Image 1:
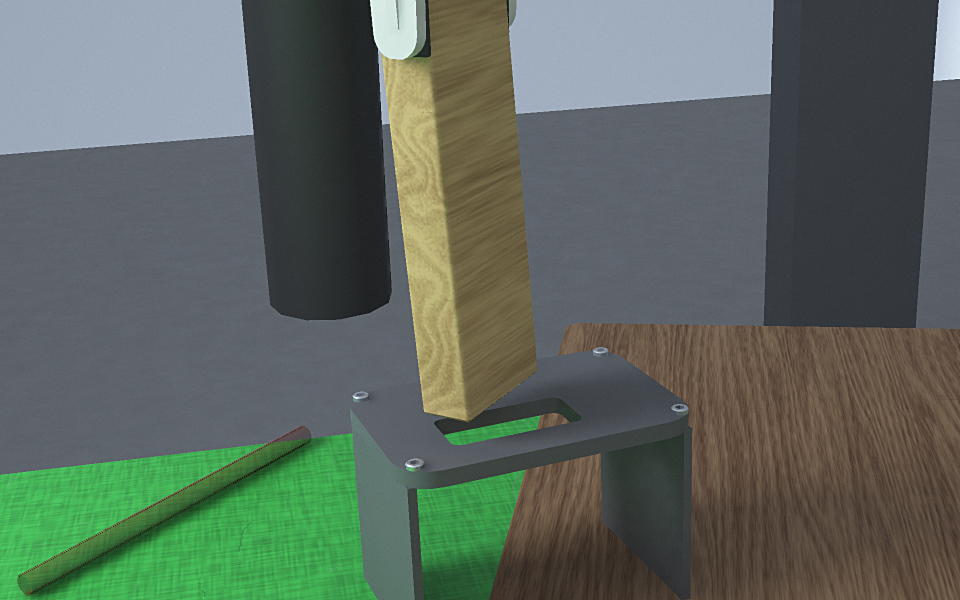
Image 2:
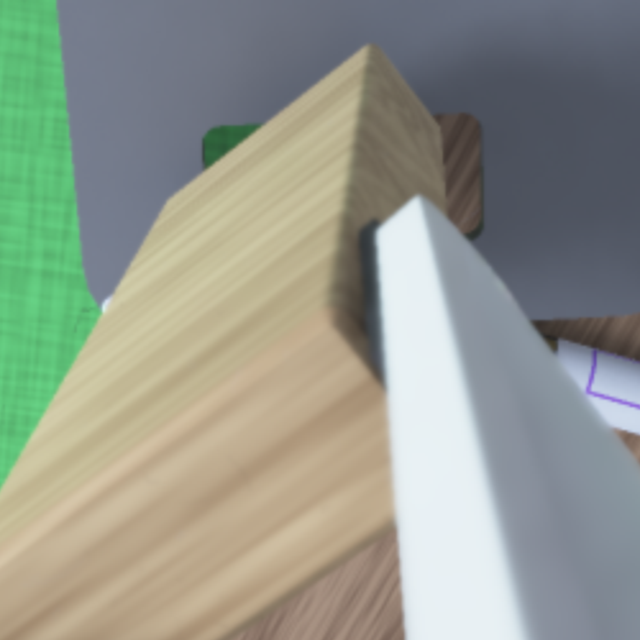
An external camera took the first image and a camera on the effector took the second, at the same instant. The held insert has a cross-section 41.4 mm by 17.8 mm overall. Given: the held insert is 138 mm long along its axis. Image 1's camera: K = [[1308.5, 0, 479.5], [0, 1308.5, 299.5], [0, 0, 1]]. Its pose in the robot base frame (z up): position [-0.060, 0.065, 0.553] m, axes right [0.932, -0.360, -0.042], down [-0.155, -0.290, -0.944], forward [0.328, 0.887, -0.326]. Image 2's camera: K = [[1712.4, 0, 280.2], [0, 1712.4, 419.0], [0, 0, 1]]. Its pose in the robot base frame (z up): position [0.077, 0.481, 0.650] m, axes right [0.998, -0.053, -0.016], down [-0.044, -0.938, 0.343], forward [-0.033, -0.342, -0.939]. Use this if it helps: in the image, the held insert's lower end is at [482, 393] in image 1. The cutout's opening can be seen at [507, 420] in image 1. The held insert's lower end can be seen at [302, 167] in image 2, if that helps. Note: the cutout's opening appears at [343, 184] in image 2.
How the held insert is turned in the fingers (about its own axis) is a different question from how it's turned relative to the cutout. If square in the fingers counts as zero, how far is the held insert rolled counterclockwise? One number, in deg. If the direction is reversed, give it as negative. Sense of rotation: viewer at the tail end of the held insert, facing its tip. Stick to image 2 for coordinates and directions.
-4

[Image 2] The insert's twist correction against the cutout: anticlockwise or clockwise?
The twist correction is clockwise.

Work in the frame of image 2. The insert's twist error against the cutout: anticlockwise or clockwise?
The twist error is anticlockwise.

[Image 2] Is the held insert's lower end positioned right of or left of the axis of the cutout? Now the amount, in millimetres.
left, 7 mm

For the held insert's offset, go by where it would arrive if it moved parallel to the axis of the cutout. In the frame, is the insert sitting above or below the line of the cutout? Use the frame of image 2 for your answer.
Above

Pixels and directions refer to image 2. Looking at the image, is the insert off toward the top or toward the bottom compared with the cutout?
It's off toward the top of the image.

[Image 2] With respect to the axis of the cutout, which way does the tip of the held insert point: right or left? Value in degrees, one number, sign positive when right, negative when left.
3

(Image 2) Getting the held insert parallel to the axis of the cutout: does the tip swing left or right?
left

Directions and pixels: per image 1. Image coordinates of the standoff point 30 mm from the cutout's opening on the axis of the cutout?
[504, 332]

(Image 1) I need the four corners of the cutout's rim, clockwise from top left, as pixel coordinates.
[431, 421], [557, 396], [585, 419], [453, 446]

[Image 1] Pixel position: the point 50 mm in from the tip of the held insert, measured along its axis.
[467, 245]

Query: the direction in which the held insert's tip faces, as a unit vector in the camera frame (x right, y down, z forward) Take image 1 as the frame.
[0.09, 0.93, 0.35]

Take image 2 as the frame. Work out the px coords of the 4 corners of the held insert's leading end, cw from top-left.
[173, 204], [372, 49], [433, 130], [235, 279]

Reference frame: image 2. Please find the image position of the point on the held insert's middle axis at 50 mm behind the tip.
[278, 251]

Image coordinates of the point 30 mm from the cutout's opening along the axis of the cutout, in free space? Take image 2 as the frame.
[347, 229]

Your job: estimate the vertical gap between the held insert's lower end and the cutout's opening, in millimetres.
9 mm

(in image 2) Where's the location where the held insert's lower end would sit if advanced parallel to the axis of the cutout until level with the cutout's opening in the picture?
[302, 156]

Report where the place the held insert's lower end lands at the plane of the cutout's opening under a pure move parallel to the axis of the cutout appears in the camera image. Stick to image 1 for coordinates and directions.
[483, 418]

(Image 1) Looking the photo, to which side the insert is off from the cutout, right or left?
Left
